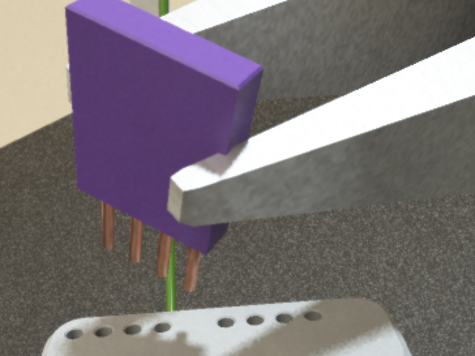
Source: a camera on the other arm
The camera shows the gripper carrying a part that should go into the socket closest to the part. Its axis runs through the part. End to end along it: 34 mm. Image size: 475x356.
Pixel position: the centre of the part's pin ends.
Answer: (148,265)
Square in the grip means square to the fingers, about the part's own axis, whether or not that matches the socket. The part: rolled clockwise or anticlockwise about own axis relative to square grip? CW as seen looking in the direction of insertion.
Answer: Anticlockwise
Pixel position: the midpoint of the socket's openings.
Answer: (118,329)
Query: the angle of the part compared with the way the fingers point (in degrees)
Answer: 90.0°
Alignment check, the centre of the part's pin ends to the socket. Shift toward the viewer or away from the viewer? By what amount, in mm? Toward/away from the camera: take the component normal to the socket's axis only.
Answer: Toward, 1 mm
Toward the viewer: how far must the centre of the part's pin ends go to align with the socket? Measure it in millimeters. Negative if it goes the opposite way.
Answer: 1
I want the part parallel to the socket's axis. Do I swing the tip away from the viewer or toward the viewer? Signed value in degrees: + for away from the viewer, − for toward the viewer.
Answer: -17.1
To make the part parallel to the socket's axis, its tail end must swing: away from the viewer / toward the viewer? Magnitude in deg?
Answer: Away, 17.1°
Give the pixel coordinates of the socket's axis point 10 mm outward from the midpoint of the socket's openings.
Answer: (105,279)
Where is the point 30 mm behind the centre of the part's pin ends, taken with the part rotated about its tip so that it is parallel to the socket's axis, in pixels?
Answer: (110,48)
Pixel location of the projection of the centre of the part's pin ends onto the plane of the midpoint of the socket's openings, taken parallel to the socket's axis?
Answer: (157,318)
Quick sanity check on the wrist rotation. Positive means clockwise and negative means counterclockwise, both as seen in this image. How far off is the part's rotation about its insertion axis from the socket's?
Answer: 30.2°
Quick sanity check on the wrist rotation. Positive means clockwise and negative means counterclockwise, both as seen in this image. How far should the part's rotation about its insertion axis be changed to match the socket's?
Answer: -30.2°
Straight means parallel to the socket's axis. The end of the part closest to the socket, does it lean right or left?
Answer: It leans left.
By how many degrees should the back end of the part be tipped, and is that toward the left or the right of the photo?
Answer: 9.4°, toward the left.
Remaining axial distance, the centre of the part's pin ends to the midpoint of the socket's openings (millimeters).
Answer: 11 mm
